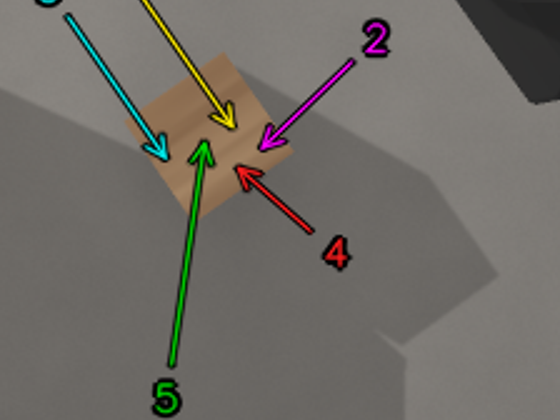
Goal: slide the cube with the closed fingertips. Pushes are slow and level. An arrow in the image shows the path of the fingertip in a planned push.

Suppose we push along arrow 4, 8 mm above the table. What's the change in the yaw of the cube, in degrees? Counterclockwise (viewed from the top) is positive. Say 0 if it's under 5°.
0
